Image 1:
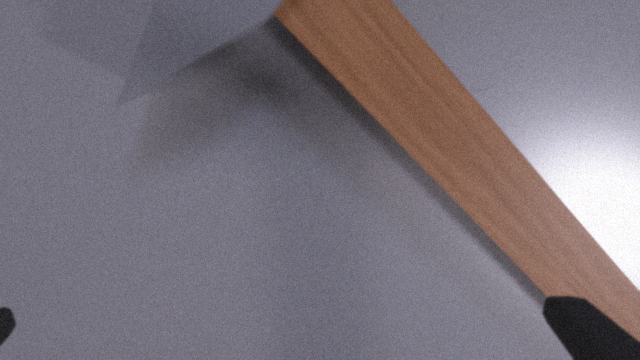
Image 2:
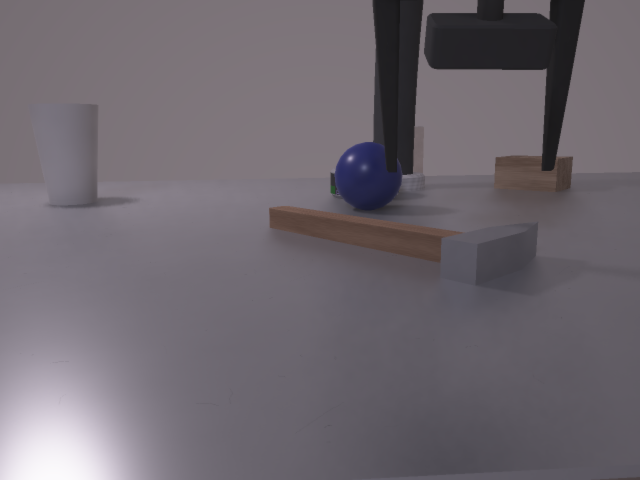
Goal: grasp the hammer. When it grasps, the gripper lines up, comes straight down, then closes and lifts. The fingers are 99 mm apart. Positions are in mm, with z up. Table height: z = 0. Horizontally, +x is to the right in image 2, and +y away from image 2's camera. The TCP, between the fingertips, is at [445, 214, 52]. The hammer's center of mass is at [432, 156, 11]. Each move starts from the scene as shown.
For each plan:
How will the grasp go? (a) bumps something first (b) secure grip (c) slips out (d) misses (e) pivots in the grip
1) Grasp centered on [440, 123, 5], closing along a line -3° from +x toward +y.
c
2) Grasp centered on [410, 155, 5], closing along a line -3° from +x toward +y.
a
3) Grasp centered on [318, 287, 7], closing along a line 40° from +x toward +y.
e
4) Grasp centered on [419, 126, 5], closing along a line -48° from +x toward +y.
b
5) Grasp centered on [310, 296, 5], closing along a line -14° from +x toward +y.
c
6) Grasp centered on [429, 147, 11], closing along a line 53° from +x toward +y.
b
